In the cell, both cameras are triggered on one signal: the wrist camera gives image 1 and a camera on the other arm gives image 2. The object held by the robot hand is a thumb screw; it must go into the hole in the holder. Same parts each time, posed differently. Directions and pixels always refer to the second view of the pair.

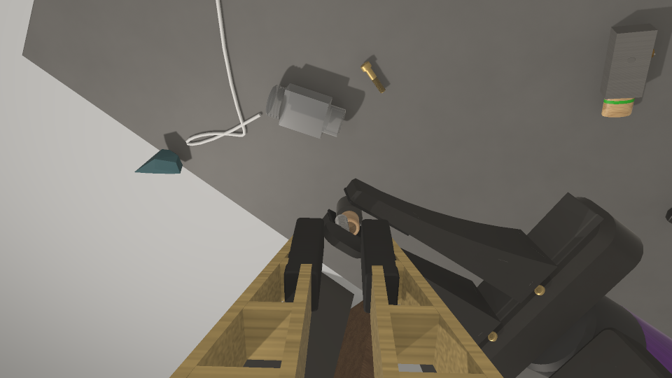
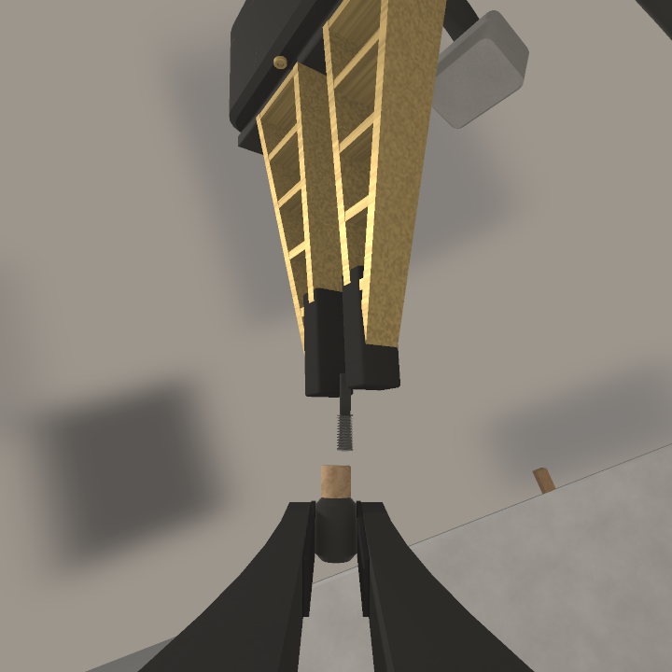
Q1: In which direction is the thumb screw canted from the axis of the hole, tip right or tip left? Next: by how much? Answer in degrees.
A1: 0°
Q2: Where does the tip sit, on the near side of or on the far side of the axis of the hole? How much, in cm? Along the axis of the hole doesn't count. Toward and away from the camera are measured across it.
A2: far side, 0.58 cm

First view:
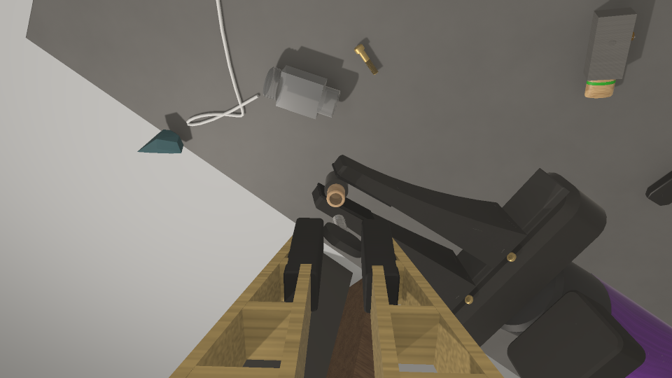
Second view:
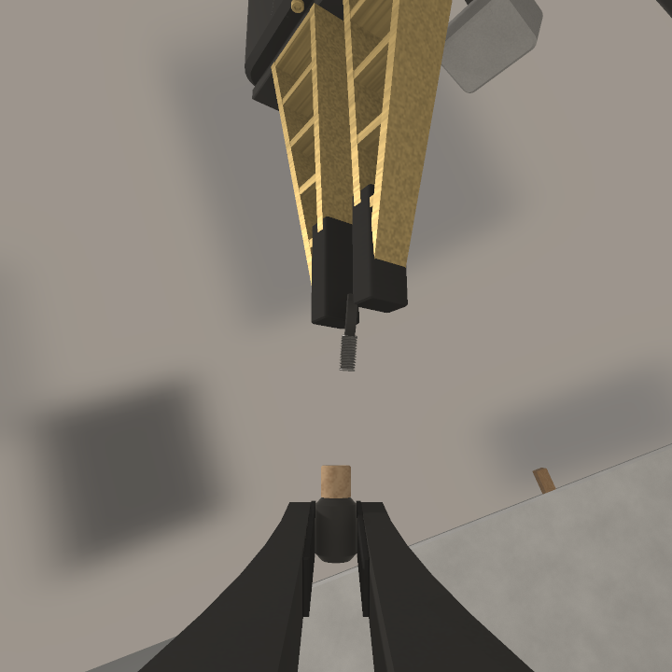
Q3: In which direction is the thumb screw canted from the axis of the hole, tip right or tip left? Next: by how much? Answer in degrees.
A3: left, 4°
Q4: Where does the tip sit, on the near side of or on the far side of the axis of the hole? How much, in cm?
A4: far side, 0.03 cm

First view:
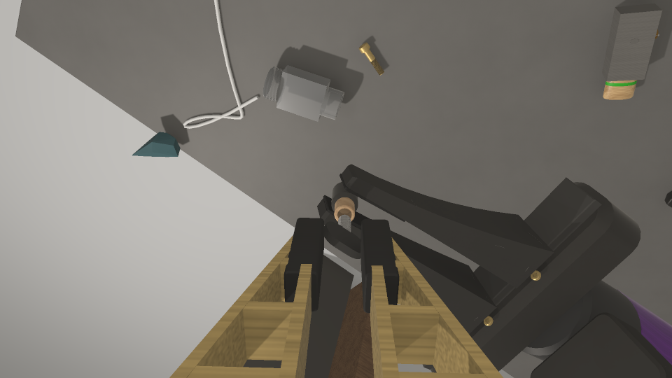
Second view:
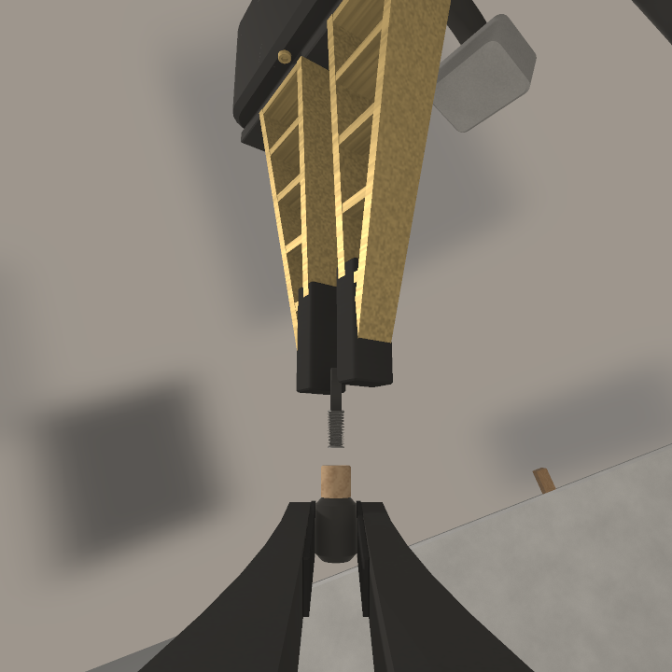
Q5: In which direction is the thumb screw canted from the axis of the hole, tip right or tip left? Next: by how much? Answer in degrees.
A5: 0°
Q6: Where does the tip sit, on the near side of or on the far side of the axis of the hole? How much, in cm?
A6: 0.00 cm

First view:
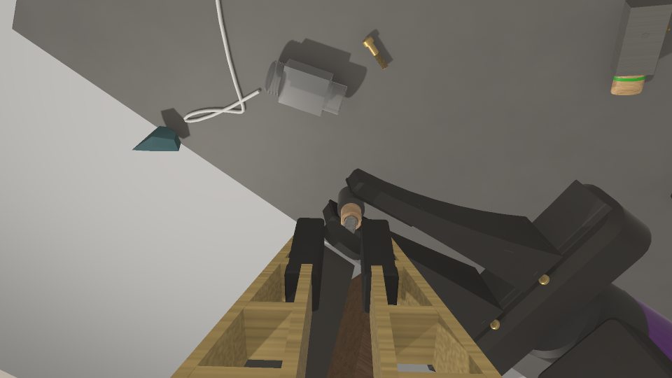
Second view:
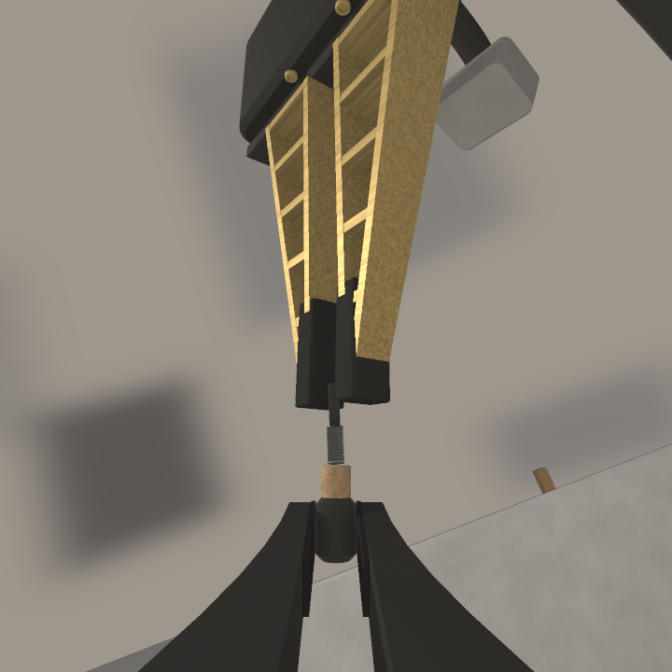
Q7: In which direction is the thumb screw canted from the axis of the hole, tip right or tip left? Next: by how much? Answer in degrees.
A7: right, 2°
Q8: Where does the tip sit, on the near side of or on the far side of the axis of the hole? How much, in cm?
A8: far side, 0.01 cm

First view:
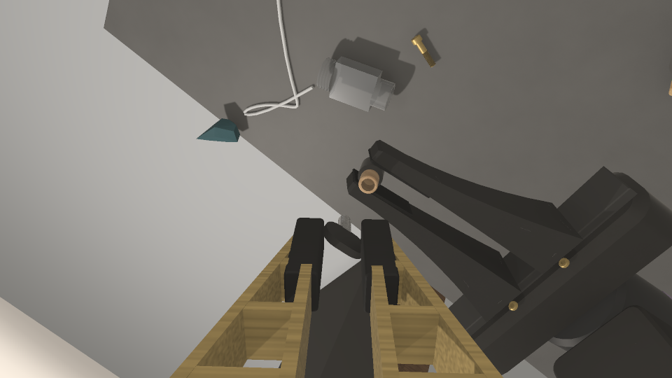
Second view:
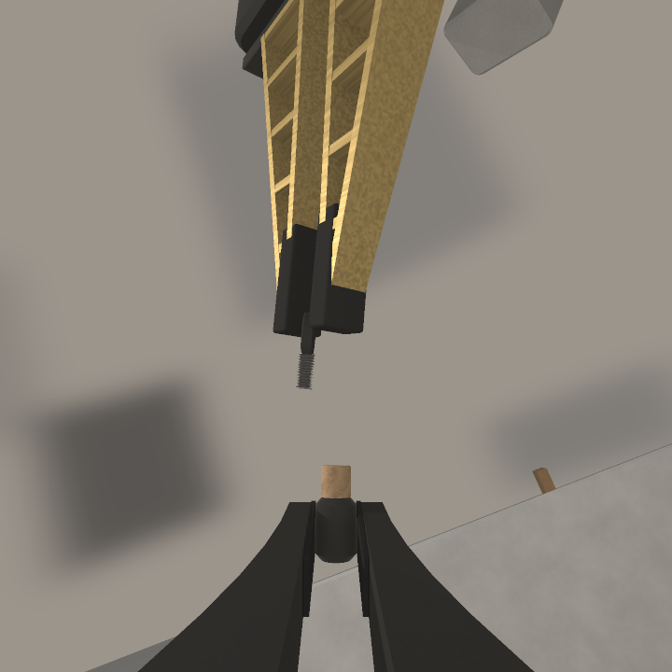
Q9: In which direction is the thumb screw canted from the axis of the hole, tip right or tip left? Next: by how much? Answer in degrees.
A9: left, 5°
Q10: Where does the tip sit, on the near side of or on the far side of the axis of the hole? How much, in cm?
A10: far side, 0.19 cm

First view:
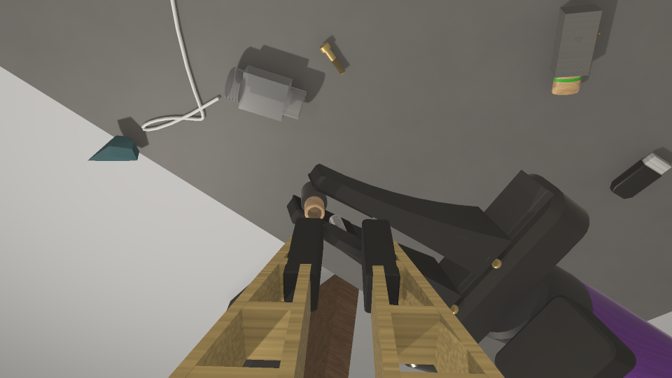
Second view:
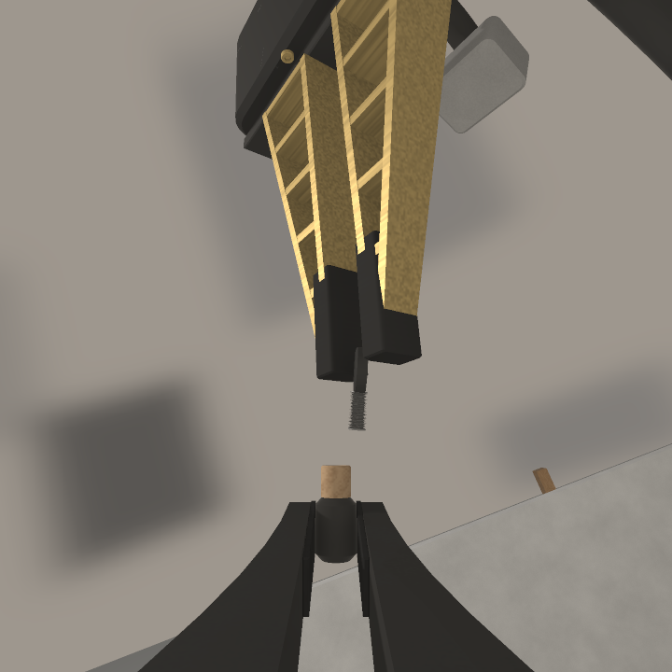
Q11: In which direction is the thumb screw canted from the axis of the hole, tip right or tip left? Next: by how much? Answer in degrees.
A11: left, 4°
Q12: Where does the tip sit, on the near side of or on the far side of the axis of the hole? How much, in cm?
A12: near side, 0.53 cm
